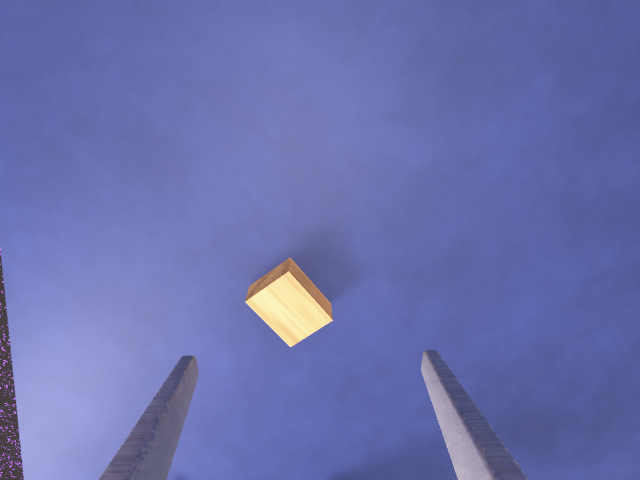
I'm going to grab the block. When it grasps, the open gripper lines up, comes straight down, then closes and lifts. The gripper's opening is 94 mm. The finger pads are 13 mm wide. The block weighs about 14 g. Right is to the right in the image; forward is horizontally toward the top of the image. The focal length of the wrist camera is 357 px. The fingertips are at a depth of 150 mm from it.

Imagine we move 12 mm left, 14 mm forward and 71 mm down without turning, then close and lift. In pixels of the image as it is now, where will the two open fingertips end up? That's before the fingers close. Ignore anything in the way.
(207, 259) and (368, 256)

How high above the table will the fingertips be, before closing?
3 mm

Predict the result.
It slips out as the fingers close.

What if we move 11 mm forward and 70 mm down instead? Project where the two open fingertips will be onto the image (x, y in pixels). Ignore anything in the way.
(228, 263) and (389, 261)

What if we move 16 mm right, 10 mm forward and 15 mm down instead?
(241, 324) and (451, 319)

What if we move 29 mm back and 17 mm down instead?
(214, 386) and (405, 381)

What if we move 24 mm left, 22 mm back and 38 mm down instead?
(178, 348) and (353, 344)
